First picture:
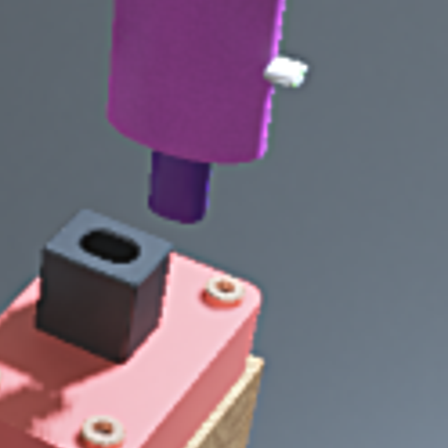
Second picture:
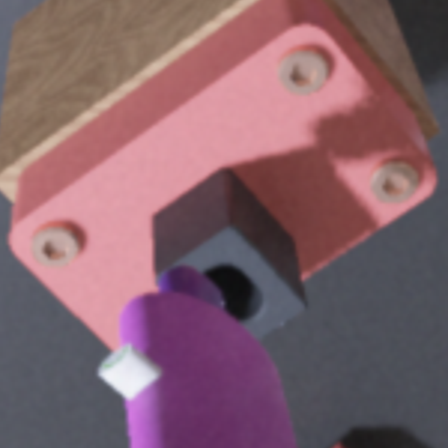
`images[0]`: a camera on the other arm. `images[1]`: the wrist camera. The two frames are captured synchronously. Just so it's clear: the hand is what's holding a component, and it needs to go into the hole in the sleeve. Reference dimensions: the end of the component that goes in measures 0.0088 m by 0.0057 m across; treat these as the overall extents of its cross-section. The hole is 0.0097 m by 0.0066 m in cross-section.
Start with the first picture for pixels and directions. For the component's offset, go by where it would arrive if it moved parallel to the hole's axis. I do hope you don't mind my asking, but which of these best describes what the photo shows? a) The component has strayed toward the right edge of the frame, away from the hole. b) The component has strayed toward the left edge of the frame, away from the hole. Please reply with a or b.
a

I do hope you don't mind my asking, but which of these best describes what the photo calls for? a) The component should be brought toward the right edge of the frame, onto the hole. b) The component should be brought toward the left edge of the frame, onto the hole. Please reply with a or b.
b

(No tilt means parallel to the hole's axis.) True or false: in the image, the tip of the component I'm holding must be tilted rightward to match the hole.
False

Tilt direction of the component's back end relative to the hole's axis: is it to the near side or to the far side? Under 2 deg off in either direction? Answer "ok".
ok

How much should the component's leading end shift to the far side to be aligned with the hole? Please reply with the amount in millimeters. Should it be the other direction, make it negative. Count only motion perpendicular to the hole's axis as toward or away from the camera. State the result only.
+4.6

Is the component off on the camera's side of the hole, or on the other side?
the camera's side
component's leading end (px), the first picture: [176, 210]
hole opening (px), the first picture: [108, 245]
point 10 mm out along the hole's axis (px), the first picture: [115, 192]
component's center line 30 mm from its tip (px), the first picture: [193, 37]
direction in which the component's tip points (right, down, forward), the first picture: [0.02, 0.78, 0.63]
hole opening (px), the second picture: [231, 295]
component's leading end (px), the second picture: [189, 291]
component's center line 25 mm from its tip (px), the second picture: [213, 423]
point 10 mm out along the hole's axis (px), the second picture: [236, 340]
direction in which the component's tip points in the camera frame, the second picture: [-0.15, -0.46, 0.87]
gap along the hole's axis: 11.6 mm
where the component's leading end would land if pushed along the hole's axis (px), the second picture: [185, 239]
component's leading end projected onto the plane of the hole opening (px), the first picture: [166, 271]

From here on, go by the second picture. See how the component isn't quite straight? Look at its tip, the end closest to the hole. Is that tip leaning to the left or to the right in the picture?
Left
